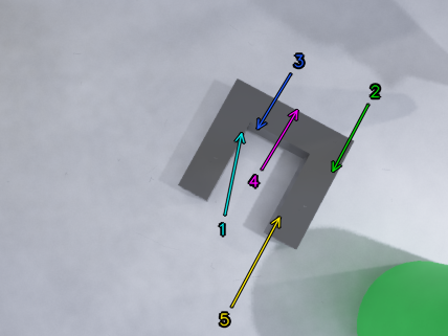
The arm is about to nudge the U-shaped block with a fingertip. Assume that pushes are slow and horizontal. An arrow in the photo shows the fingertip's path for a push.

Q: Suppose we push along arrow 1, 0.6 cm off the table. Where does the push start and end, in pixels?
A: From (224, 214) to (241, 133)

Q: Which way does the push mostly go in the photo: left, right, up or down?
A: up

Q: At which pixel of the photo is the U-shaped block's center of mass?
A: (268, 156)

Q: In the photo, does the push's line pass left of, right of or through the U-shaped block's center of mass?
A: Left of it

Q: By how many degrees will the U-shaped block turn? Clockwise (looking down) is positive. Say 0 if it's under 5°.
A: 21
